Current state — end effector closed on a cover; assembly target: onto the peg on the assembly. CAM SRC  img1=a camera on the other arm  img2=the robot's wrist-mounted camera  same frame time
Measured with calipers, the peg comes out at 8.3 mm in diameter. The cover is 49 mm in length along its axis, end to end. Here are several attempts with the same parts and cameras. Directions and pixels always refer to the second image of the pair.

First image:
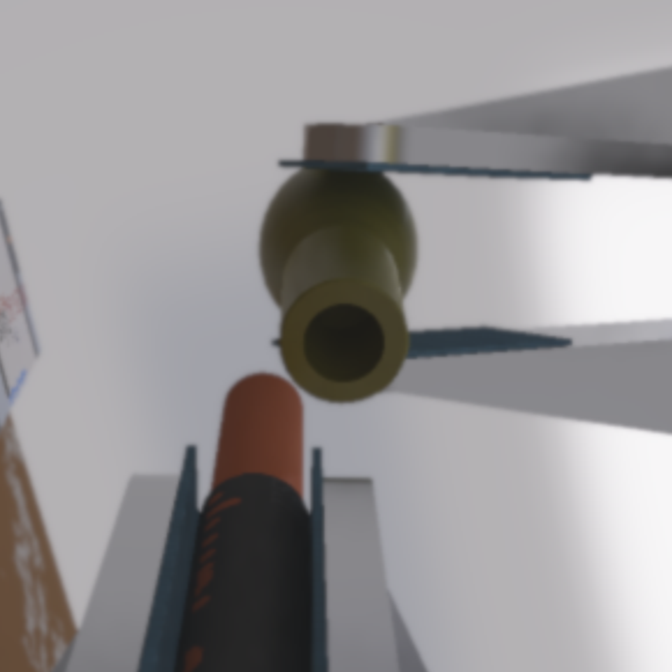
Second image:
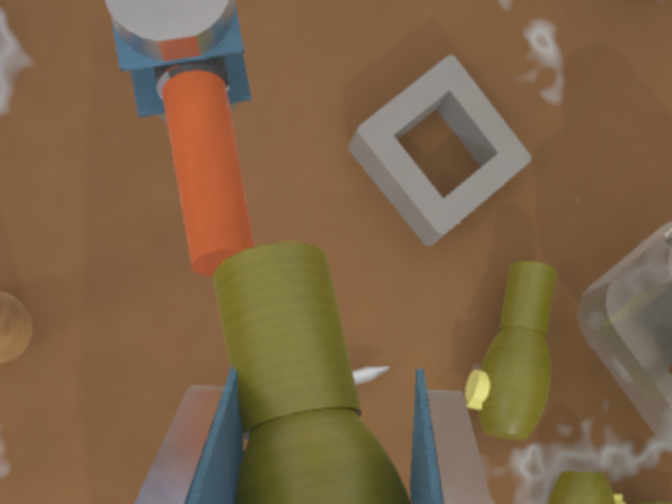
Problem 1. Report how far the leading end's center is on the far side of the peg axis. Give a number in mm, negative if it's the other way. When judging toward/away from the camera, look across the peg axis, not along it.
-8

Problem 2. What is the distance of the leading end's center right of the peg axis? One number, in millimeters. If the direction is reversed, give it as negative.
5
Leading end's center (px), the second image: (270, 267)
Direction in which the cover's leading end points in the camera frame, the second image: [-0.21, -0.96, 0.16]

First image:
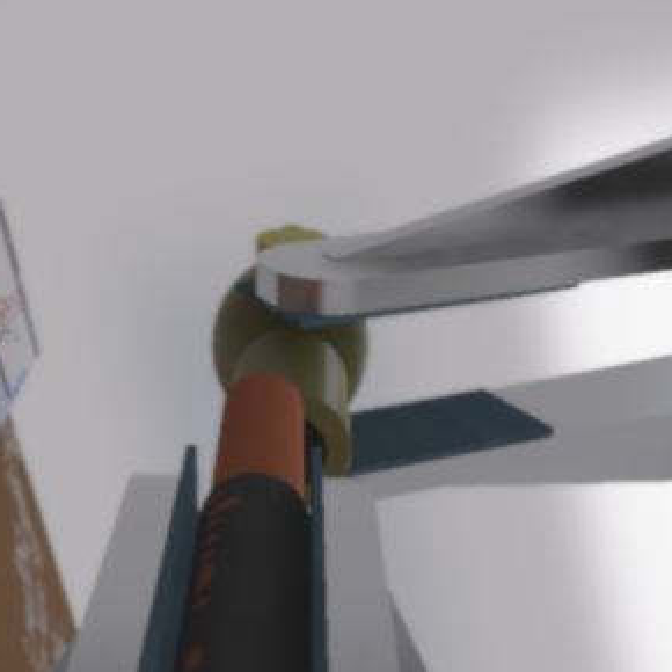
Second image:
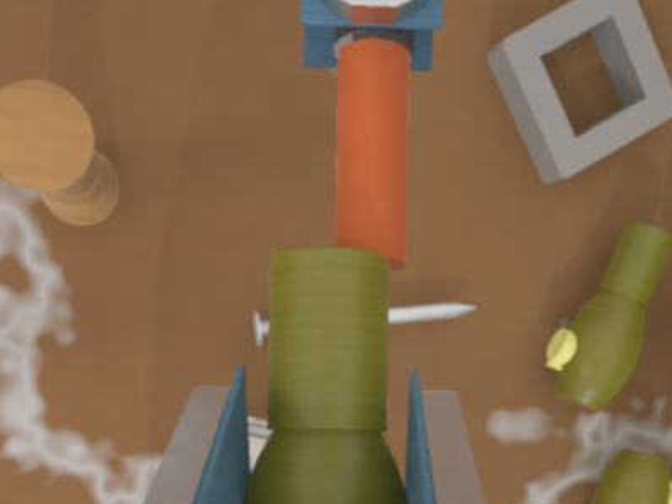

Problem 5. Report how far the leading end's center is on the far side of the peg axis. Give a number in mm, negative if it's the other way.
-3

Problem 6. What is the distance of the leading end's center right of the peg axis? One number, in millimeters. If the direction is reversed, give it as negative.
-5
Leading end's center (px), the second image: (329, 260)
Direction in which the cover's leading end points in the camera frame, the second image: [0.02, -1.00, -0.01]

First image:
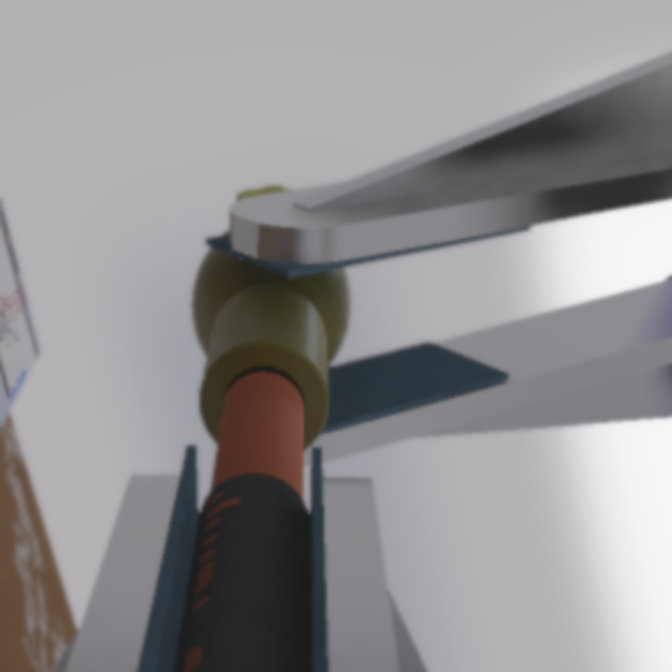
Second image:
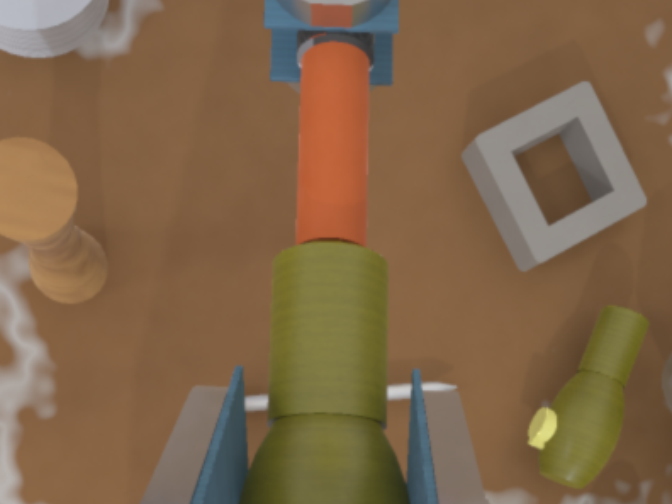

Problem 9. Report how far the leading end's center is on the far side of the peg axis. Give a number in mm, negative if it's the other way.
0

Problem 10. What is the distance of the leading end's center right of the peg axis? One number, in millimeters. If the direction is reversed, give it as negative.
0
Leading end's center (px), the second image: (330, 264)
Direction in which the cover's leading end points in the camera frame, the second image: [0.02, -0.99, 0.16]

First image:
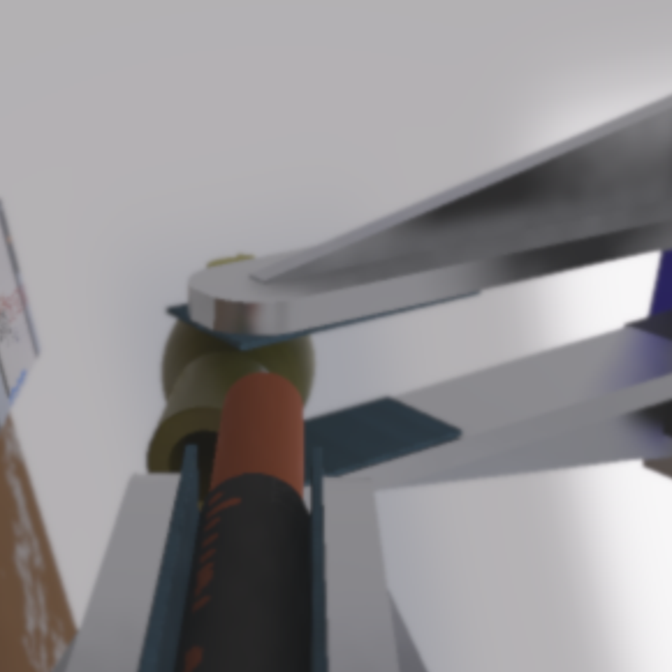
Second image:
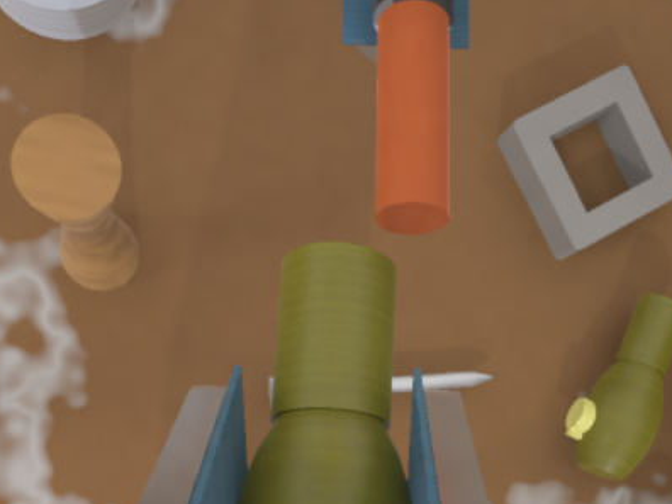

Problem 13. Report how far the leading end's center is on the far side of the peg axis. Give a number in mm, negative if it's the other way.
6

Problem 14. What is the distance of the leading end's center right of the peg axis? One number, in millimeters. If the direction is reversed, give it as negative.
-8
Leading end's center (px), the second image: (339, 267)
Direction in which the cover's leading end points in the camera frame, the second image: [0.05, -0.97, 0.22]

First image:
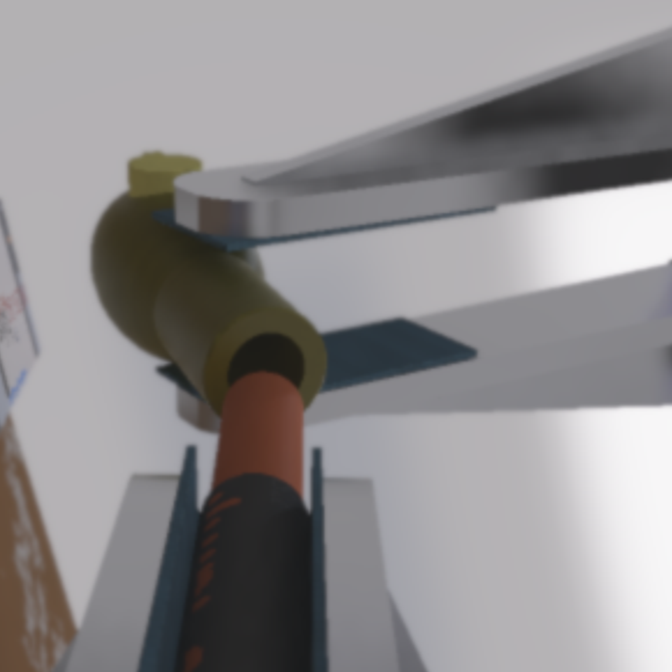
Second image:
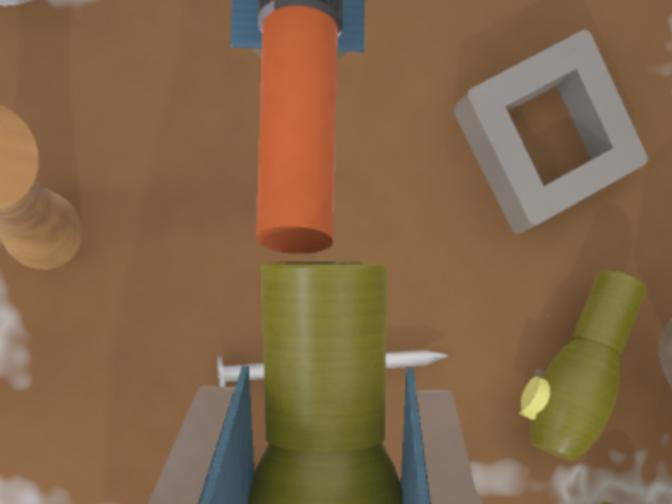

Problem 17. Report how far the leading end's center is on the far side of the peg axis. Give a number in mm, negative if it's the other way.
0

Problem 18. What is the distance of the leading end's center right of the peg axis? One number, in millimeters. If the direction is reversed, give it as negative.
3
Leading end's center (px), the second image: (324, 263)
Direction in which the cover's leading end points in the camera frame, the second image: [0.00, -0.97, -0.26]
